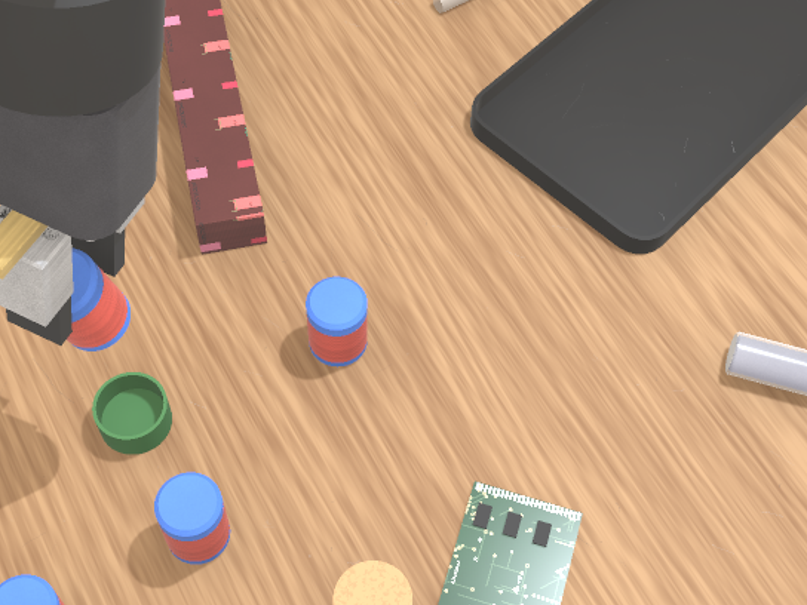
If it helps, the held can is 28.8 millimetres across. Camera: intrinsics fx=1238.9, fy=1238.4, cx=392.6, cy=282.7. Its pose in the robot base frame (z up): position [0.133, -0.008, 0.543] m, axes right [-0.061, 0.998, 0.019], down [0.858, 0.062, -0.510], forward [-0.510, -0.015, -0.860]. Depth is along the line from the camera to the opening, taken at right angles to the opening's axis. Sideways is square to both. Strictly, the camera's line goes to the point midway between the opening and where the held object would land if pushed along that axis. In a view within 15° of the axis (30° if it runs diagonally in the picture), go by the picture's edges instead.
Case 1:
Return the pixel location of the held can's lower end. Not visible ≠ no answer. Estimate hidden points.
(98,319)
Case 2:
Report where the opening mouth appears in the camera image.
(129,405)
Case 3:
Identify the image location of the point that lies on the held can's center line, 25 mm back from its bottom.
(75,296)
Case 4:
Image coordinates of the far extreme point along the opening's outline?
(119,377)
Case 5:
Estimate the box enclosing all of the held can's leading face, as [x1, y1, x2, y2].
[69, 291, 127, 348]
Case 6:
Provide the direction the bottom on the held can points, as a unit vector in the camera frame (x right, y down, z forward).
[0.14, 0.38, 0.91]
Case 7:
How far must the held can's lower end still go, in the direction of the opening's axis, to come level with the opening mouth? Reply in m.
0.0815 m
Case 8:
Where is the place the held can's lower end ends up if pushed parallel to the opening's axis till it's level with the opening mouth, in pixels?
(130,404)
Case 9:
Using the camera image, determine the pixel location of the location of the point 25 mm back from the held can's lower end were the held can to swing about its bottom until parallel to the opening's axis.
(86,288)
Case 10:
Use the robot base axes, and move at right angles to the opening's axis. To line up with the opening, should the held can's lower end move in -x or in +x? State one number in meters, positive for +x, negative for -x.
0.0002
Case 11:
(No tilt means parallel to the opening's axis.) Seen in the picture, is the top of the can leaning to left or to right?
left
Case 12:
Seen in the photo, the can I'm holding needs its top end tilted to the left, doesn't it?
No
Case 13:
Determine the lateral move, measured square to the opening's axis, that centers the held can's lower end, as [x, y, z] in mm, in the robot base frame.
[0.2, -0.5, 0.0]
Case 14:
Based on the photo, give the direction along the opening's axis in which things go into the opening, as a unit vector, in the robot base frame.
[0.00, 0.00, -1.00]
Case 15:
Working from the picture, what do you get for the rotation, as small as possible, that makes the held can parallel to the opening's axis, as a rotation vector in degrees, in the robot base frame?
[-9, -8, 0]
